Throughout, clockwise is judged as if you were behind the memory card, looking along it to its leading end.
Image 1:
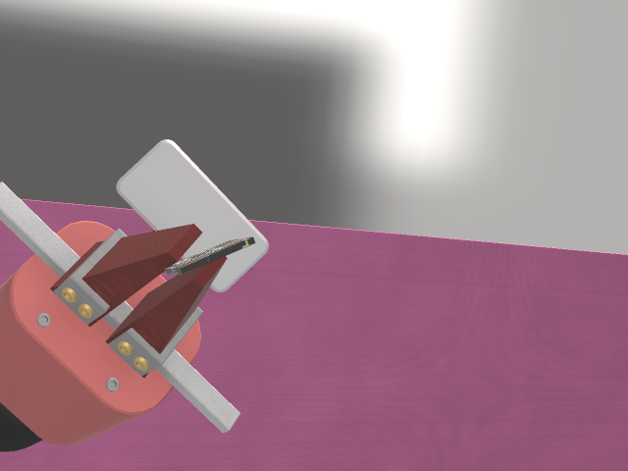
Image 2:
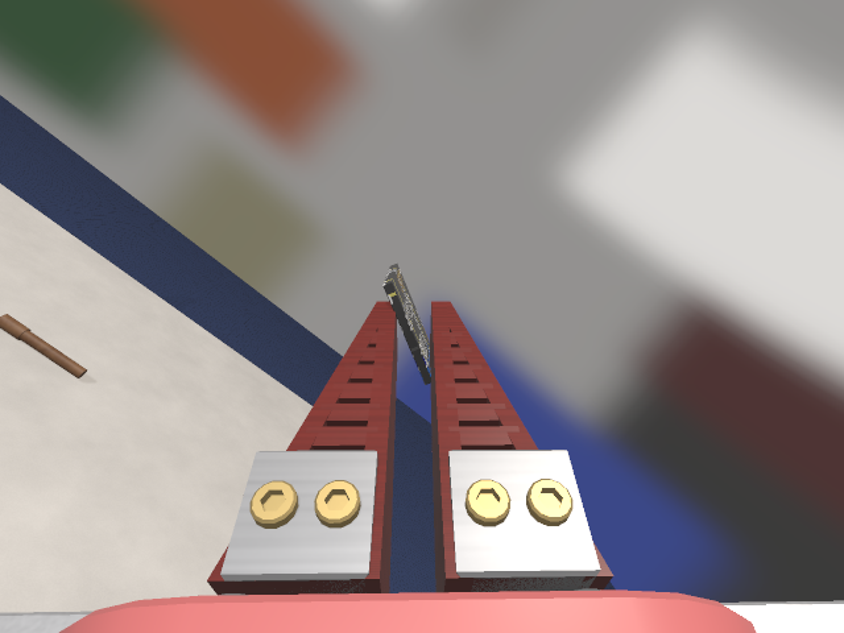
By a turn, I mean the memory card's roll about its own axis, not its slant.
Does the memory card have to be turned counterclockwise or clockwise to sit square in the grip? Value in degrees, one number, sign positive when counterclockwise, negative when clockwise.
-22
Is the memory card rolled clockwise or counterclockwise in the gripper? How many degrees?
22° counterclockwise
